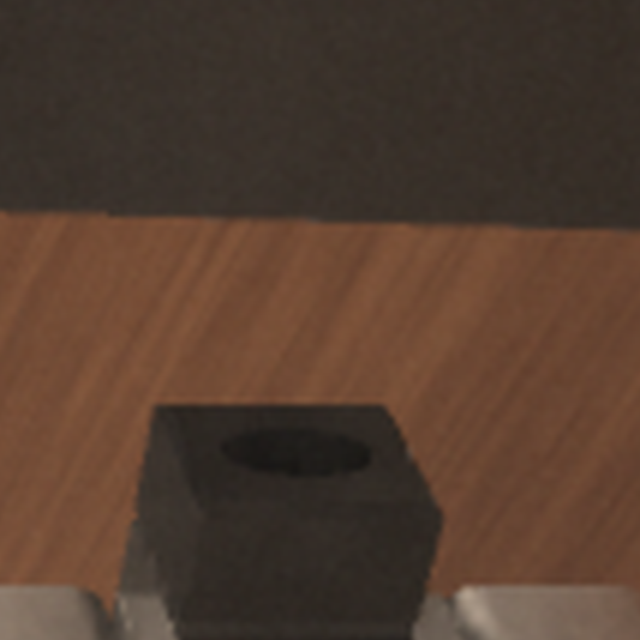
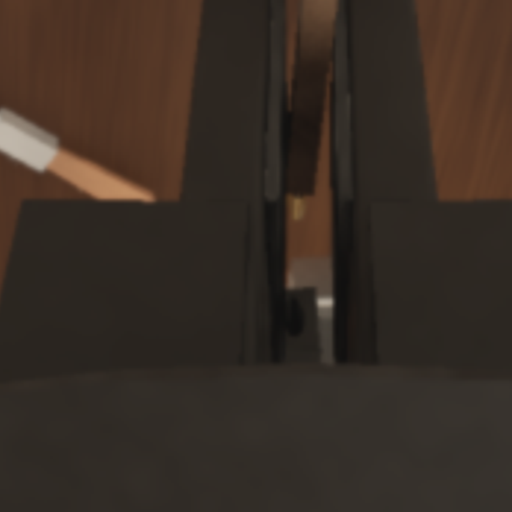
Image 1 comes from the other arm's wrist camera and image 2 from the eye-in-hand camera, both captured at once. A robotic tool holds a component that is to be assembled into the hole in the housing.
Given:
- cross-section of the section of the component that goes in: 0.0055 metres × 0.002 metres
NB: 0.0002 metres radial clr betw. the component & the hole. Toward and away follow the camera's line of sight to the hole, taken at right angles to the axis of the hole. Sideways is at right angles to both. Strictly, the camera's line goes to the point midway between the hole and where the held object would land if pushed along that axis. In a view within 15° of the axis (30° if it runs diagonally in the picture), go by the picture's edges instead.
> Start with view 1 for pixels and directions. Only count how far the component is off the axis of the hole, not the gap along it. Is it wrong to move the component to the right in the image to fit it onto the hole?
Yes
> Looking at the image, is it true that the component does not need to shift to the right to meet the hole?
Yes
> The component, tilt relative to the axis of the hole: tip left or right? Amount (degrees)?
4 deg left
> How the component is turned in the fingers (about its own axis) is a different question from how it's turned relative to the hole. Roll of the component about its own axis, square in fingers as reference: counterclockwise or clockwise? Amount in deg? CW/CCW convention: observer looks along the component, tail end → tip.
0 deg
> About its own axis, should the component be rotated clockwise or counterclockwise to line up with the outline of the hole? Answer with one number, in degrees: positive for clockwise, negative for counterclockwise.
-4
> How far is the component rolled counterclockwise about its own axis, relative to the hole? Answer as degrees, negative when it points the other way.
-4
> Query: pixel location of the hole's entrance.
[298, 452]
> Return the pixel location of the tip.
[445, 110]
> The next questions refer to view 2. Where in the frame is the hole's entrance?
[293, 316]
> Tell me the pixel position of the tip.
[296, 202]
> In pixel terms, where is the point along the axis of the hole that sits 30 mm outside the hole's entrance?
[298, 130]
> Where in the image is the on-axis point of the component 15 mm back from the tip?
[307, 94]
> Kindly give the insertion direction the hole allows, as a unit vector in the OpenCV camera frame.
[-0.03, 0.74, 0.67]
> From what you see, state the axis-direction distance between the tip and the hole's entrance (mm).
17
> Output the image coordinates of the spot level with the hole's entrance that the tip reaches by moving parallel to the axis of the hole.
[293, 300]
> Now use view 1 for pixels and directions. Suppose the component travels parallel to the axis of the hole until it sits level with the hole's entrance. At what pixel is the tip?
[363, 454]
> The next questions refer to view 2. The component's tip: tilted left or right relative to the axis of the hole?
left
